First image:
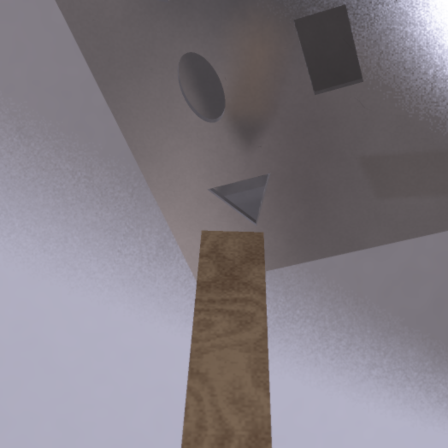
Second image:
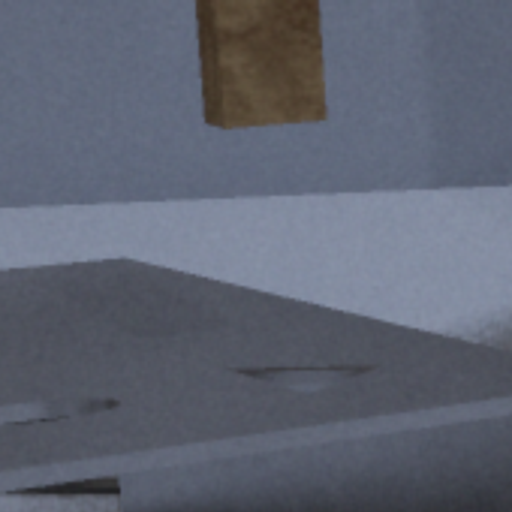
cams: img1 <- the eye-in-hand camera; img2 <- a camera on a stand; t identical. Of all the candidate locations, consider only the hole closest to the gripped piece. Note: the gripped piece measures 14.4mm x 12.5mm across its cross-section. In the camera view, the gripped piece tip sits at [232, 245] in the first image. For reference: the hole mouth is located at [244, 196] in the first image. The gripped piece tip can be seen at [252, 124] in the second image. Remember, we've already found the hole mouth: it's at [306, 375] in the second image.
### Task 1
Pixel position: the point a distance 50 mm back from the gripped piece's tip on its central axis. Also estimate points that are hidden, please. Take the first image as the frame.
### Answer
[227, 420]
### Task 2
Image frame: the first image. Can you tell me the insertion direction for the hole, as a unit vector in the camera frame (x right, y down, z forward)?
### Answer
[0.02, -0.61, 0.79]
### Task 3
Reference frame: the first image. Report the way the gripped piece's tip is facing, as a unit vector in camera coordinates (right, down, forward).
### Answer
[-0.02, -0.60, 0.80]
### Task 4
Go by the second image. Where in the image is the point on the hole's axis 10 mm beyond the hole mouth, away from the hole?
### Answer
[303, 288]
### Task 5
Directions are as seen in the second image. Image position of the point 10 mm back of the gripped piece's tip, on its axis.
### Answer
[245, 29]
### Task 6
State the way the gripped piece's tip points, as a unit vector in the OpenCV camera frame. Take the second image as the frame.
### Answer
[0.03, 0.96, 0.29]
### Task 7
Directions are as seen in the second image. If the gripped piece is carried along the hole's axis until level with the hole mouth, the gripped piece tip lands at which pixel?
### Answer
[263, 381]
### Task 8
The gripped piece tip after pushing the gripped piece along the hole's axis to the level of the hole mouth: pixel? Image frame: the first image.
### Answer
[238, 180]
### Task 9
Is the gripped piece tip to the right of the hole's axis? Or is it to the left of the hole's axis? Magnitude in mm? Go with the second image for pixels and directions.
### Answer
Left, 5 mm
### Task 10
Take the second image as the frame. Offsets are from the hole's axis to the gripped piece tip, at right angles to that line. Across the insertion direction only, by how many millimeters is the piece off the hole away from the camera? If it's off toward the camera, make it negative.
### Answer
-3 mm
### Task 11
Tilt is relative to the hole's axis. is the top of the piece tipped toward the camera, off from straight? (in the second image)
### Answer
no
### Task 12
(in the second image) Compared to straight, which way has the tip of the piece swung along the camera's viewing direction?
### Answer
Toward the camera
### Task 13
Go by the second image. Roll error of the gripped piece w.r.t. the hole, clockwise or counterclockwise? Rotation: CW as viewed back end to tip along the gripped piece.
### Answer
Clockwise
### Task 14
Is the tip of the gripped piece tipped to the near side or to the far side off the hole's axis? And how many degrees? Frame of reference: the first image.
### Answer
Far side, 1°
